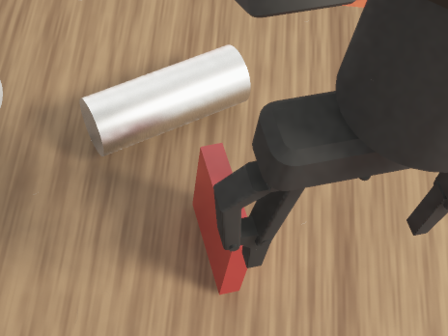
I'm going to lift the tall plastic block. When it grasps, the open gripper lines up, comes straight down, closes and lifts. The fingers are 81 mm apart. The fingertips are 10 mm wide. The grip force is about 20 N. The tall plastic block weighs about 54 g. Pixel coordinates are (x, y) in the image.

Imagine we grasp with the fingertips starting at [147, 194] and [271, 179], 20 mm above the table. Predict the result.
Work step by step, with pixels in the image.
Way in: clear.
The fingers overlap it by 48 mm from their tips.
Width at the pads: 13 mm
Once gripped, the pads press on it head-on.
Weight: about 54 g
Center of mass: [220, 221], 32 mm horizontally from the middle of where it's gripped
The pads can hold that.
Answer: It's held firmly, and lifts cleanly.
